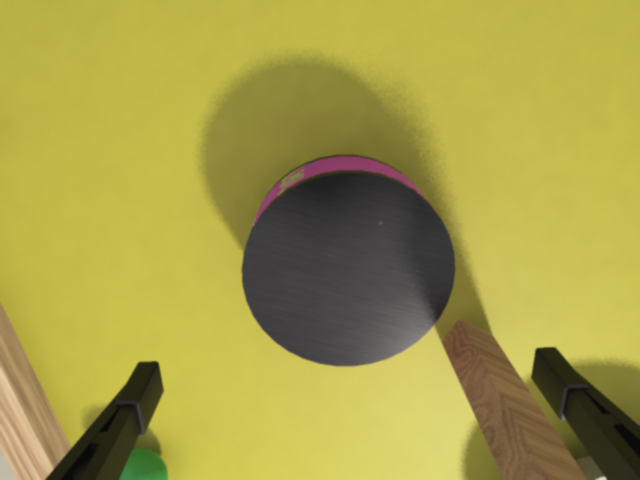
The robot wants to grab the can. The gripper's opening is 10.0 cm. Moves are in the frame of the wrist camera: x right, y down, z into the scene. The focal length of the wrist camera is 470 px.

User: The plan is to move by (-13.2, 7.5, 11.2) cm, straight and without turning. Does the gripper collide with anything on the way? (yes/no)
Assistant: no
